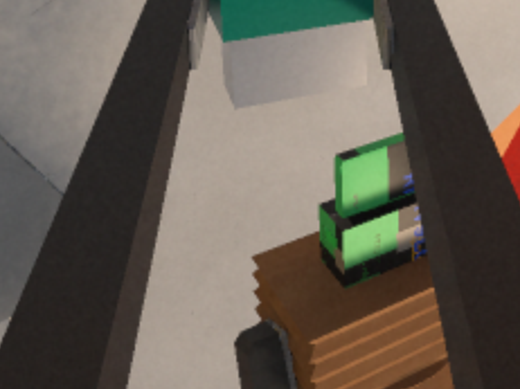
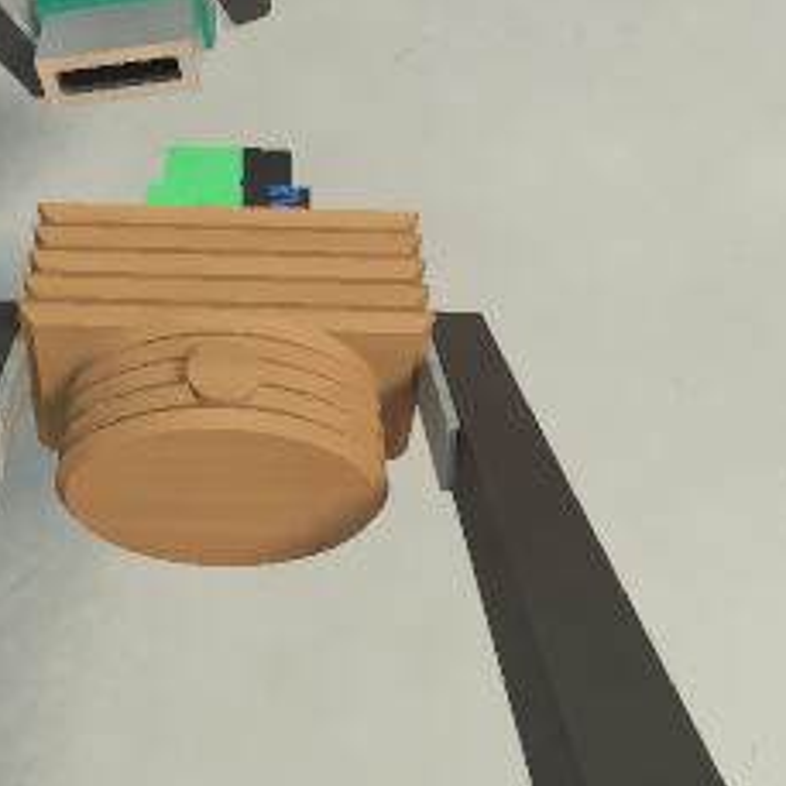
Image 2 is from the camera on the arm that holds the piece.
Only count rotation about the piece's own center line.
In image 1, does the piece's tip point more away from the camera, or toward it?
Toward

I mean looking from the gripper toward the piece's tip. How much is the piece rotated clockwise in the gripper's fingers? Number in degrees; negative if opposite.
0.0
